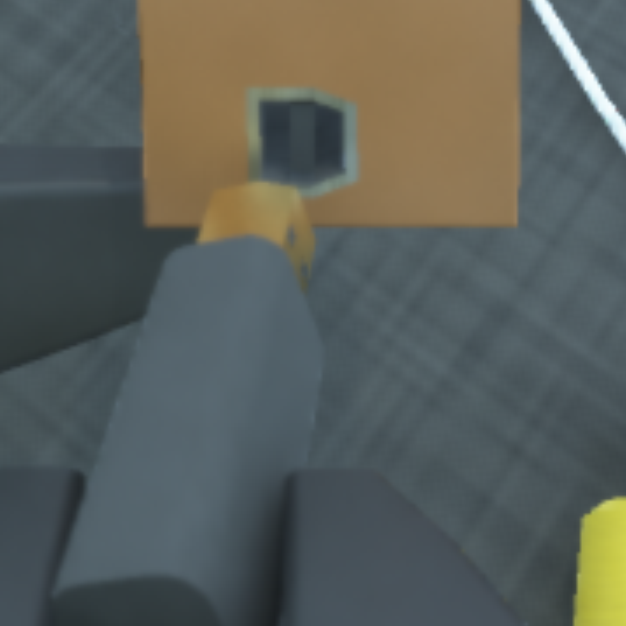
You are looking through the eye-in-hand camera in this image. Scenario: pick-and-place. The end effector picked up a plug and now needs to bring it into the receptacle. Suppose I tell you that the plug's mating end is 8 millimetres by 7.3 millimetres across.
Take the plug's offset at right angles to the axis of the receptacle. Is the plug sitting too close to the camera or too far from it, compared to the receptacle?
Too far
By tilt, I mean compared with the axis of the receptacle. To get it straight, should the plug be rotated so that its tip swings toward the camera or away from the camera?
Away from the camera
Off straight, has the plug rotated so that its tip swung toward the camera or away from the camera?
Toward the camera
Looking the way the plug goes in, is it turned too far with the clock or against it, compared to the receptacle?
Against it
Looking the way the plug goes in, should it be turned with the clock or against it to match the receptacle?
With it
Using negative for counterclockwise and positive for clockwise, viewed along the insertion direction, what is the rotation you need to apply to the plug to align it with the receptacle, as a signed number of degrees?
+17°
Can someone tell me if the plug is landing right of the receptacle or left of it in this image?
It's landing left of it.
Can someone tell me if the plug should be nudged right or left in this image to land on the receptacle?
It should be nudged right.
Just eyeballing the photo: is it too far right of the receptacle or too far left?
It's too far left.
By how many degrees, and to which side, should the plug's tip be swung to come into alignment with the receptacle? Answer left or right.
7 degrees, left
